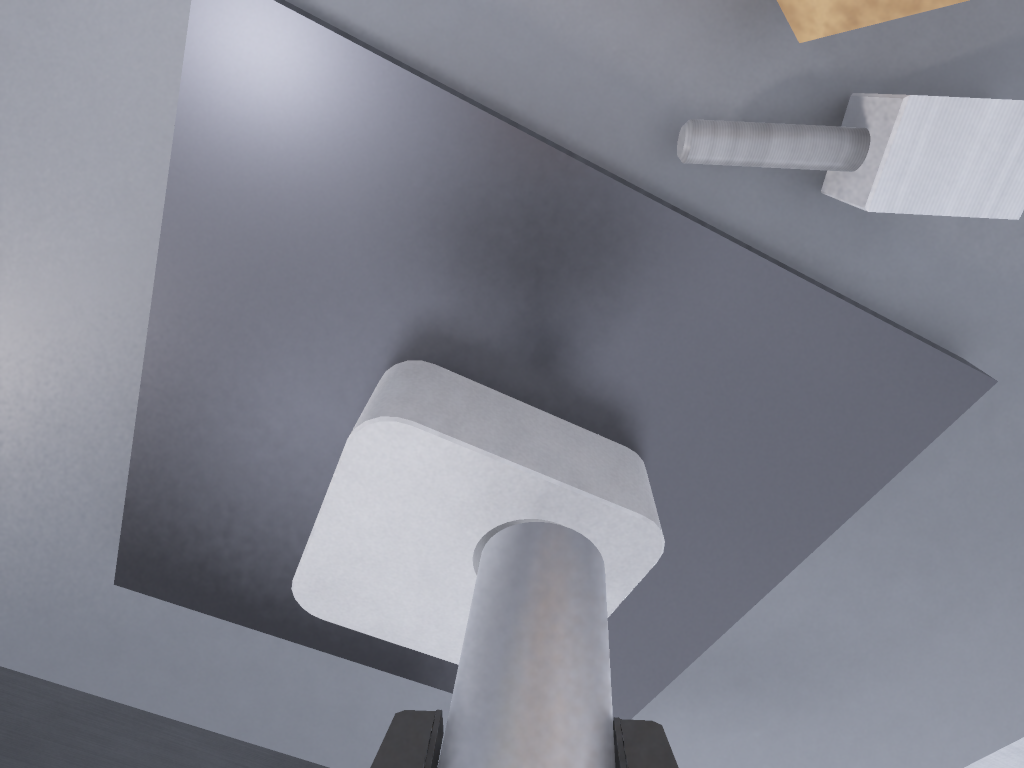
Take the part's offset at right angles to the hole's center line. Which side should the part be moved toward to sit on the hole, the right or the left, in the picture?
left
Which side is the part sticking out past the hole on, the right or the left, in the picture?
right
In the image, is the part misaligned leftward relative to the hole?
No
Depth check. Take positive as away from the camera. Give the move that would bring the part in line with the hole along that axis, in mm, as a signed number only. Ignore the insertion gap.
+16.5
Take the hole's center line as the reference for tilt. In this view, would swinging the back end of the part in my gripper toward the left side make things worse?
Yes
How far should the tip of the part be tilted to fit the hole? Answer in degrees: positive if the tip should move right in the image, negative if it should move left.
-3°
